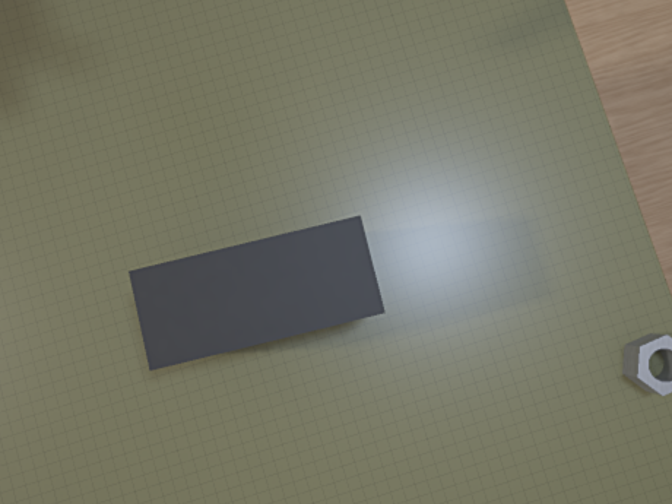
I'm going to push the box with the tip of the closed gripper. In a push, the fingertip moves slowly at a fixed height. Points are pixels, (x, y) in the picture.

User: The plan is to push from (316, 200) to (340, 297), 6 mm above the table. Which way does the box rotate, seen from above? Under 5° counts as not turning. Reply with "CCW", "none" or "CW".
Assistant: CW
